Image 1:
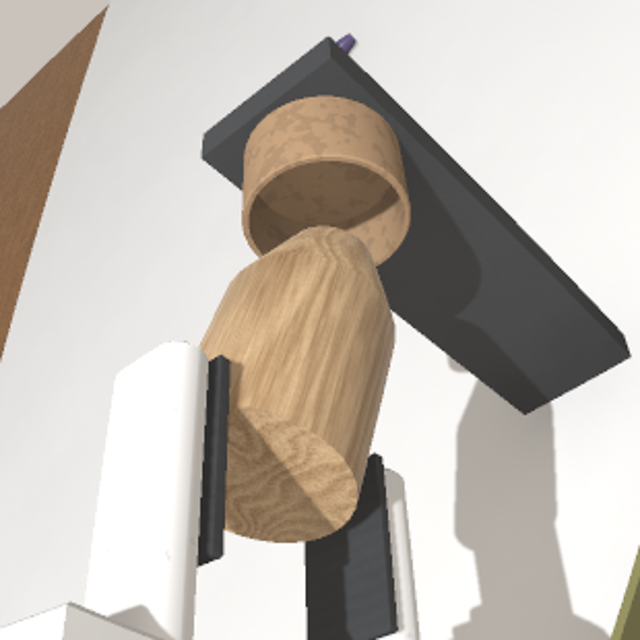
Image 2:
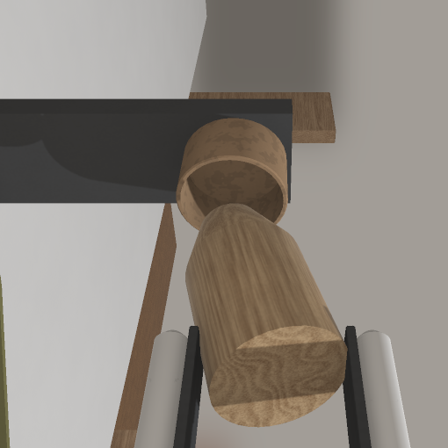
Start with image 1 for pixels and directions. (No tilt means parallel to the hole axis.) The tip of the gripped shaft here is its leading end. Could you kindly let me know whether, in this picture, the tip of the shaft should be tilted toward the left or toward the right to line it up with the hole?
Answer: The tip should be tilted toward the left.
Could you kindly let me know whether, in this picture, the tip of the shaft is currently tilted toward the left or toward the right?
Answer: The tip is tilted toward the right.
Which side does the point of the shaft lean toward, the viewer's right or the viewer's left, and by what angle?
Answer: The viewer's right, 14°
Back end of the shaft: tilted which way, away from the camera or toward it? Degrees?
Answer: Toward the camera, 8°
